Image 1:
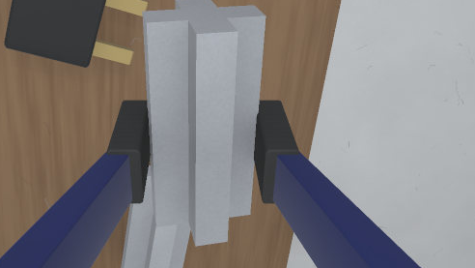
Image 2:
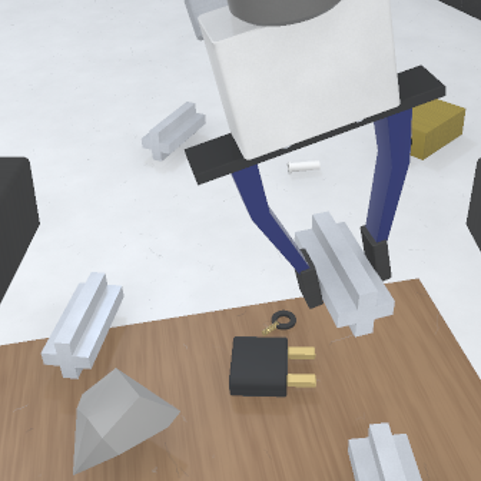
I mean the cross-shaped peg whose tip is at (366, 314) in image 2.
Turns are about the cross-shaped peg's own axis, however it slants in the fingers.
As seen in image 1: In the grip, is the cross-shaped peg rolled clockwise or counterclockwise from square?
counterclockwise
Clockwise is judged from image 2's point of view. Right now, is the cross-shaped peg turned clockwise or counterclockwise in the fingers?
clockwise
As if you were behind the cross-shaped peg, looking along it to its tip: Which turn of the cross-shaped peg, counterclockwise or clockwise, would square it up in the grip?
clockwise
